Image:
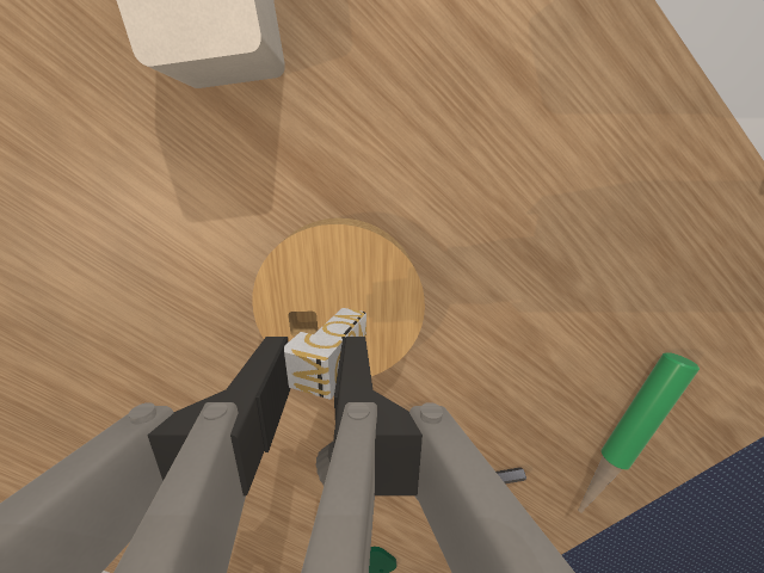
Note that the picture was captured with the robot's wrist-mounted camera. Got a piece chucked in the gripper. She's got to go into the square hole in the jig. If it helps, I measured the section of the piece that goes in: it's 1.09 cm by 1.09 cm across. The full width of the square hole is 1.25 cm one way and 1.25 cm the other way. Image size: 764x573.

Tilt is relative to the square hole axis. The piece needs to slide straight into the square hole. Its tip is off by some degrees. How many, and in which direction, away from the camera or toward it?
8 degrees, toward the camera.
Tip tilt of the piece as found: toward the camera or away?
As found, the tip is tilted 8° toward the camera.
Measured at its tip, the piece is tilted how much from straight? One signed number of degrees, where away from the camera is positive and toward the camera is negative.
-8°
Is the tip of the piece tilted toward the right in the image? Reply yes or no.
yes
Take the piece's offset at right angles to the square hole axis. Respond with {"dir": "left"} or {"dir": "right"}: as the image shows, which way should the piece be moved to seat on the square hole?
{"dir": "left"}
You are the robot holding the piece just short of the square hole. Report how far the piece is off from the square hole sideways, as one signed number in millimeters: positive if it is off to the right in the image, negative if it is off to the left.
+20 mm
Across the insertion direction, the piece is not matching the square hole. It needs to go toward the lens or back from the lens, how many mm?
Back from the lens, 14 mm.
